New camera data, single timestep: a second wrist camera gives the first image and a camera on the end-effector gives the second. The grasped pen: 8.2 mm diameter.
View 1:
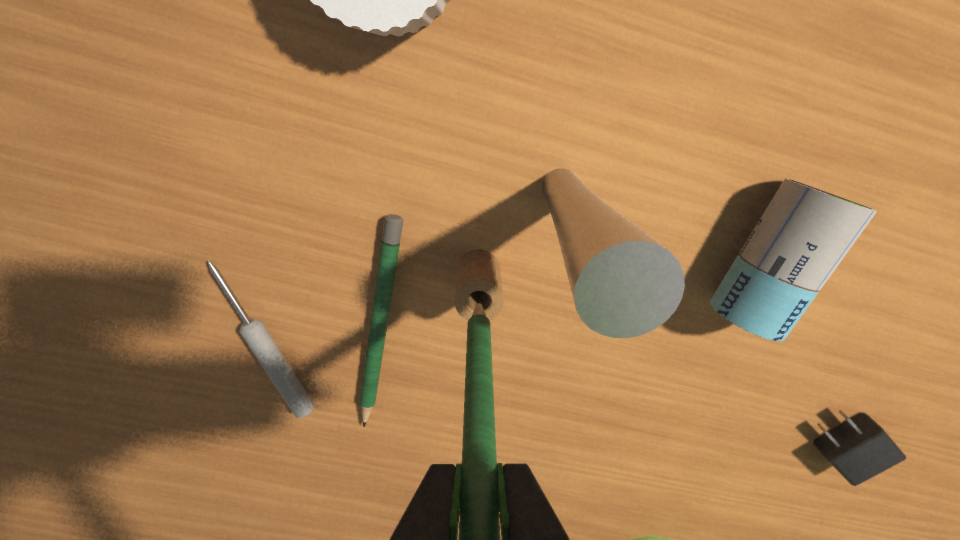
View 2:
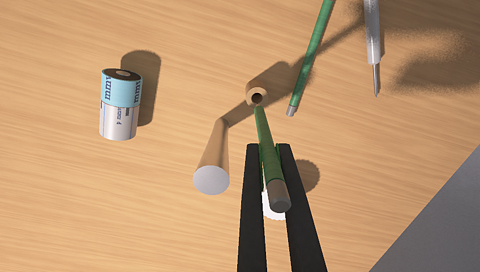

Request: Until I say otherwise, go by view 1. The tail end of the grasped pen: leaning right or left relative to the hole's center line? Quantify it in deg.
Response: 0°
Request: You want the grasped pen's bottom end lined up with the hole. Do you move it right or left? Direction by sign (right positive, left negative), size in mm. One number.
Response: 0
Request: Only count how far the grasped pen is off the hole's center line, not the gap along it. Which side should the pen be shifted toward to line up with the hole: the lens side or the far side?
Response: the far side
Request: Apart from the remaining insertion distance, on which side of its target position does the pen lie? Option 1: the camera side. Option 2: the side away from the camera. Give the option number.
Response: 1
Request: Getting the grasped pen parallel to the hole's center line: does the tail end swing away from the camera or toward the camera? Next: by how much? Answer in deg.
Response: 0°
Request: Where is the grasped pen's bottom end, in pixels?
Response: [478, 300]
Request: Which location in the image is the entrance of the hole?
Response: [478, 302]
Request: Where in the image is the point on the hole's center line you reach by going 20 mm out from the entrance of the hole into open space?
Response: [479, 329]
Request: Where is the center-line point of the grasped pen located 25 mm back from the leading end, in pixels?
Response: [478, 336]
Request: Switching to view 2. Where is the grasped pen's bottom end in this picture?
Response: [257, 103]
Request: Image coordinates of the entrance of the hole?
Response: [257, 98]
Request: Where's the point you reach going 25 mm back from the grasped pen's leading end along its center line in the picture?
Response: [259, 113]
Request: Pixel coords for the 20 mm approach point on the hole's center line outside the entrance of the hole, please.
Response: [258, 105]
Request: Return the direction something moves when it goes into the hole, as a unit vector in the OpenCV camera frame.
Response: [0.00, -0.44, 0.90]
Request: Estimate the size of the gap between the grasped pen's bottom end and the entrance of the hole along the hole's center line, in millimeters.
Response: 5
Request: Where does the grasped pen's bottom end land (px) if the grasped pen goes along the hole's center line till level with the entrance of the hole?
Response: [257, 101]
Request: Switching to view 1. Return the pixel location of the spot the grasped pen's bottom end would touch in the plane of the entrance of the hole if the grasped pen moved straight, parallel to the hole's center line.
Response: [478, 294]
